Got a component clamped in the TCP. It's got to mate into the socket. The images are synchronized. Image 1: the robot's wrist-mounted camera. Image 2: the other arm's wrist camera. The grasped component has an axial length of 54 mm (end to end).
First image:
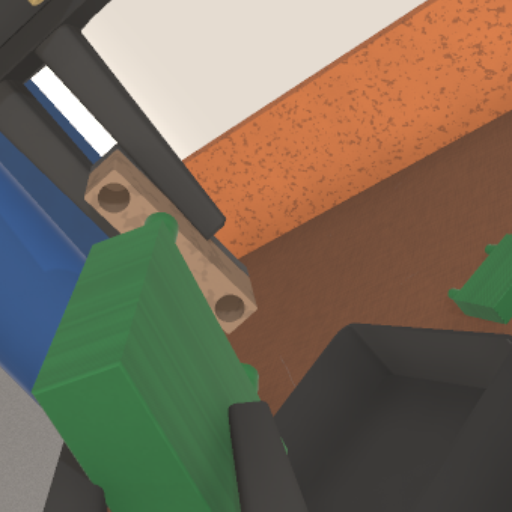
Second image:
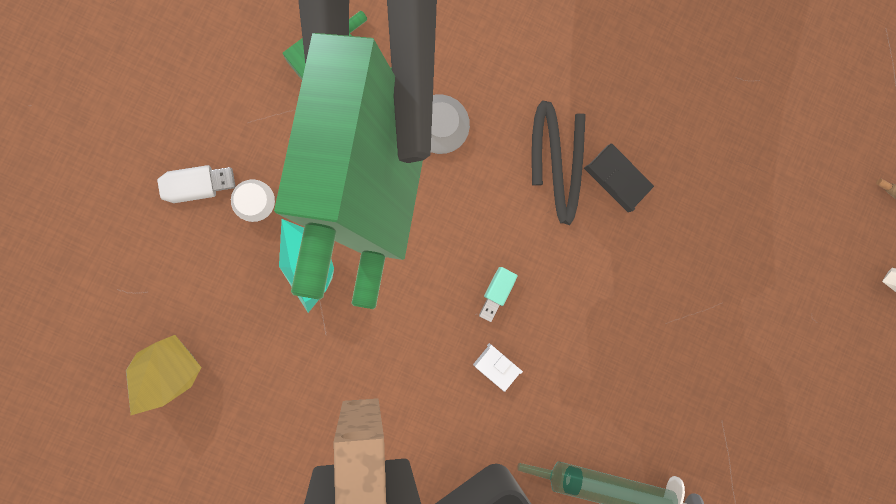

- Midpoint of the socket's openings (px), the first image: [173, 254]
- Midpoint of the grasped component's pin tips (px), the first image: [203, 303]
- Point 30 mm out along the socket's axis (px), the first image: [176, 313]
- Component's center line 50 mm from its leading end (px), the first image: [170, 498]
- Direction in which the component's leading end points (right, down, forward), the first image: [0.02, -0.40, 0.92]
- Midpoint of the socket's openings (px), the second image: [359, 416]
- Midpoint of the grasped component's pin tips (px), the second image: [338, 303]
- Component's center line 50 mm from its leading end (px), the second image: [377, 107]
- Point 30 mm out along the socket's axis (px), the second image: [356, 287]
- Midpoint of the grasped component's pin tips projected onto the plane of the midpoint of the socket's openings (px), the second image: [341, 415]
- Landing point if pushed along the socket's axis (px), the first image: [197, 252]
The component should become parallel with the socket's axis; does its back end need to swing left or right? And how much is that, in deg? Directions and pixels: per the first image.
Right, 10°
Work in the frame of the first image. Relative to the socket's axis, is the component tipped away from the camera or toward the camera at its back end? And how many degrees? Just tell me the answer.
Away, 8°
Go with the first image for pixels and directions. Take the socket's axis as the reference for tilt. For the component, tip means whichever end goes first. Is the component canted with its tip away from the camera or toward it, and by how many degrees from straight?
Tip toward the camera, 8°
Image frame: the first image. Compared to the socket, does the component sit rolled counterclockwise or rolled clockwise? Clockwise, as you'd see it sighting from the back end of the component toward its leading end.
Clockwise
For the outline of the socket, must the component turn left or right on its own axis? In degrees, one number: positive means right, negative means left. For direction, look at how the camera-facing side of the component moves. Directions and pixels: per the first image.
-18
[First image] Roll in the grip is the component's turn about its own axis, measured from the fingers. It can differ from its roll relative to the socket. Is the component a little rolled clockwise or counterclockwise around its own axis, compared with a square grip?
Counterclockwise
